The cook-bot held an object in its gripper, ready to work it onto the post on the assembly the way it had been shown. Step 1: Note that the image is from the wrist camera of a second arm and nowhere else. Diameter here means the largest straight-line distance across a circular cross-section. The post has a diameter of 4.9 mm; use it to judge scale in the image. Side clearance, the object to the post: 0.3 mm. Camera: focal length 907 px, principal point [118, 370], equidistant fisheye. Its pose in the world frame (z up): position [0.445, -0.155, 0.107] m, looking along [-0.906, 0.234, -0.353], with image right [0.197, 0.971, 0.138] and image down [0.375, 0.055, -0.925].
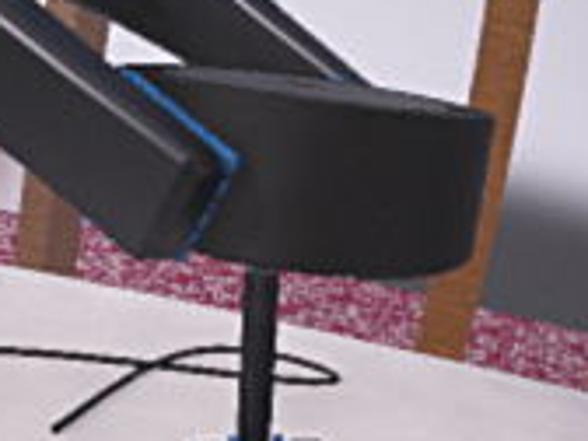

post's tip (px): [261, 271]
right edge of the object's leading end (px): [468, 251]
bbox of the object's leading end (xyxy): [105, 185, 471, 282]
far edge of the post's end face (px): [262, 267]
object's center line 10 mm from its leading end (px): [298, 147]
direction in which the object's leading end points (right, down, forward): [-0.08, 0.92, 0.39]
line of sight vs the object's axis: 78°
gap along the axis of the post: 7 mm
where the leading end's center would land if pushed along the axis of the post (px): [286, 276]
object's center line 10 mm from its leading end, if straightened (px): [291, 146]

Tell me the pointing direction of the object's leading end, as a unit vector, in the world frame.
[-0.02, 0.07, -1.00]

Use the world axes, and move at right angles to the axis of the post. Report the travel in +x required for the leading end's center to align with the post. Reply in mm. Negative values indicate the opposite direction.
-3

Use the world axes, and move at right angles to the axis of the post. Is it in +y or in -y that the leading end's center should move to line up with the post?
-y

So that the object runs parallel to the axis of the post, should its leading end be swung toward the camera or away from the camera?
toward

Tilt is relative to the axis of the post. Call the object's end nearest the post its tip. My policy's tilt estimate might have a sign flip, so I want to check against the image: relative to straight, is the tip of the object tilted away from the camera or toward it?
The tip is tilted away from the camera.

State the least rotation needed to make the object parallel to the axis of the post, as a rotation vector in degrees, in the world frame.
[4, -5, 0]

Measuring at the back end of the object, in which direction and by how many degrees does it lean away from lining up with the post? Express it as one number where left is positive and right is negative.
-5°

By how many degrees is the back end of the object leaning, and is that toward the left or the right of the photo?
5°, toward the right.
